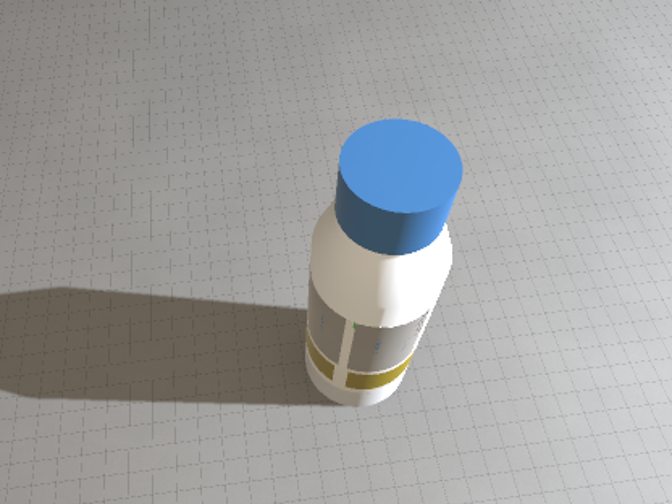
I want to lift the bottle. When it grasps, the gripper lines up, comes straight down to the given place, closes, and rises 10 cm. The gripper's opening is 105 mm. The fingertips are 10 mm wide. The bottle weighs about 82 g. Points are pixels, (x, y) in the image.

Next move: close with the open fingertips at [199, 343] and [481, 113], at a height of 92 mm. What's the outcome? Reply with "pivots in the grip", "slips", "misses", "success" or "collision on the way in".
success
